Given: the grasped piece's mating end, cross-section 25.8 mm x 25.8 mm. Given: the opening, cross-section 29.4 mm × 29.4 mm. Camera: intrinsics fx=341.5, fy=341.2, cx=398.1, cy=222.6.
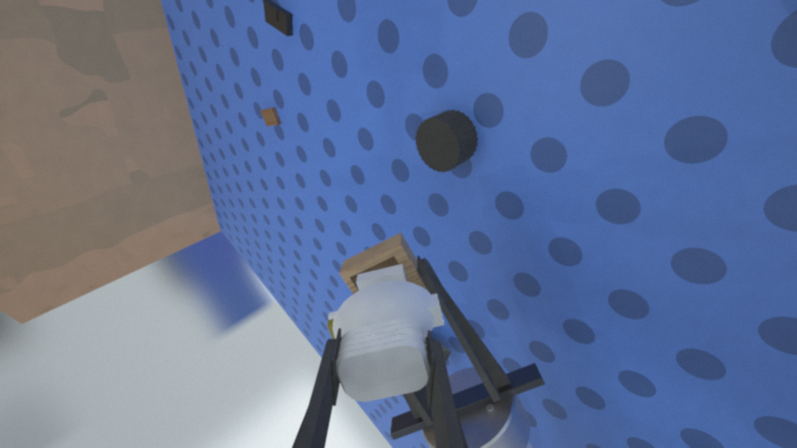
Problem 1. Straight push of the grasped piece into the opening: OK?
No. Twist the grasped piece 14° anticlockwise, as seen from its back end. Then guide it straight in.
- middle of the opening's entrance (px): [384, 286]
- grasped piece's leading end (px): [385, 287]
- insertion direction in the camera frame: [0.02, -0.37, 0.93]
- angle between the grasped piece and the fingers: 0°
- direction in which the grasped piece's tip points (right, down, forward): [-0.02, -0.35, 0.94]
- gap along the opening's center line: 2.1 mm
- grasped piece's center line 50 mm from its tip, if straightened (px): [380, 349]
